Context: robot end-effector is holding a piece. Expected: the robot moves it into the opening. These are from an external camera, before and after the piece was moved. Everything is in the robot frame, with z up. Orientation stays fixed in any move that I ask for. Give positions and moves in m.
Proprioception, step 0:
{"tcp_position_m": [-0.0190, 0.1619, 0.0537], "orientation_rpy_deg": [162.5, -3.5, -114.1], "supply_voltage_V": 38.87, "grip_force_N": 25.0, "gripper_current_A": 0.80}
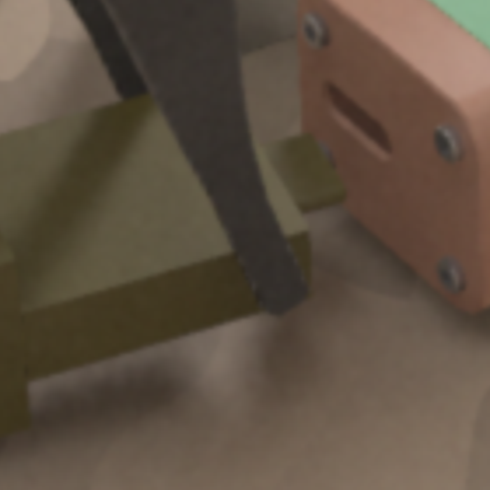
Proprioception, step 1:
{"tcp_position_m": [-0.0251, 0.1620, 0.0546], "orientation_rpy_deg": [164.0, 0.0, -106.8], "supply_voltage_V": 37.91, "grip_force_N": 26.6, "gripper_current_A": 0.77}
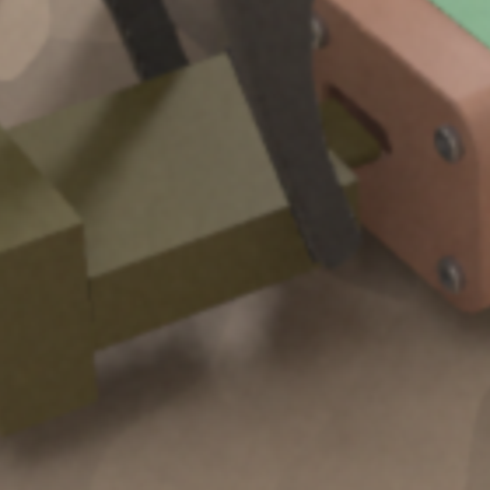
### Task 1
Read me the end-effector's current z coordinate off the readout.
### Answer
0.0546 m

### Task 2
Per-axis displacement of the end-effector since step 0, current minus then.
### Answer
[-0.0061, 0.0001, 0.0009]

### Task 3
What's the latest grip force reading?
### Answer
26.6 N
